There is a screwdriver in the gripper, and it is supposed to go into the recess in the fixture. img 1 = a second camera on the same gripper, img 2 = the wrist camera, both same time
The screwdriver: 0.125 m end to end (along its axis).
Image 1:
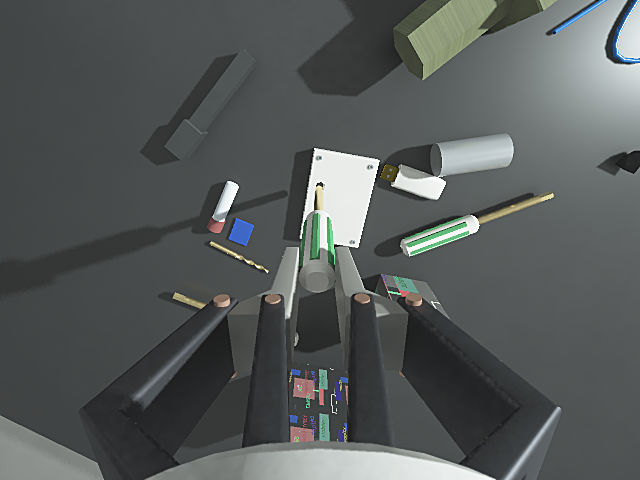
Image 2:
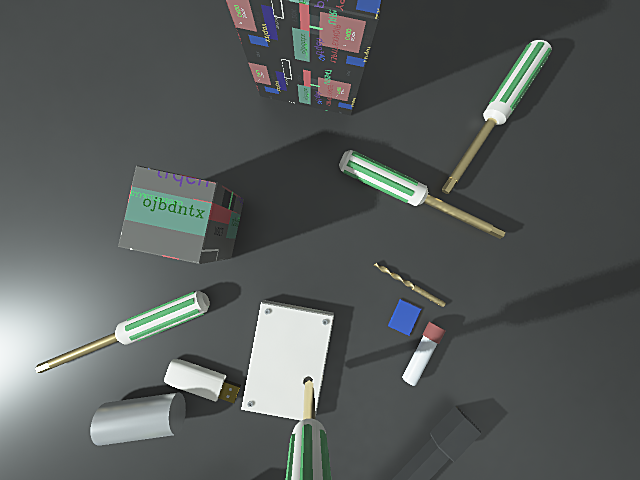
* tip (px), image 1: (319, 189)
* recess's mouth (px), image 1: (319, 186)
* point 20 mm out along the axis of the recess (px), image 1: (320, 192)
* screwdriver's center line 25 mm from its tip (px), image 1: (318, 200)
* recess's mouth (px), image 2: (308, 381)
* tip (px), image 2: (309, 385)
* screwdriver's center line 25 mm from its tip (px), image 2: (309, 401)
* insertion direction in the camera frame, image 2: [0.00, 0.02, 1.00]
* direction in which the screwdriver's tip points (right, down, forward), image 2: [-0.02, 0.10, 0.99]
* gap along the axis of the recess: 7.2 mm
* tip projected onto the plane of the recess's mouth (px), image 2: (309, 380)
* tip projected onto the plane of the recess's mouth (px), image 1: (318, 187)
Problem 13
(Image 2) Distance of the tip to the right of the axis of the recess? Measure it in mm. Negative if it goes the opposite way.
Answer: 0.7
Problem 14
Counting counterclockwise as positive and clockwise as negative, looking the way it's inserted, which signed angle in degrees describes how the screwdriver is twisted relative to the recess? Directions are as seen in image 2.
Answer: 10.4°
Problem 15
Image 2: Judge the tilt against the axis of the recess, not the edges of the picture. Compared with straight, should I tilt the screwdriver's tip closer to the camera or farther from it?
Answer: Closer to the camera.
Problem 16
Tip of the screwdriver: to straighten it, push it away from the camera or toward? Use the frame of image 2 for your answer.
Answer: Toward
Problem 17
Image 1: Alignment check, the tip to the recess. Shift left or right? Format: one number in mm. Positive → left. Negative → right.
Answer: -0.7
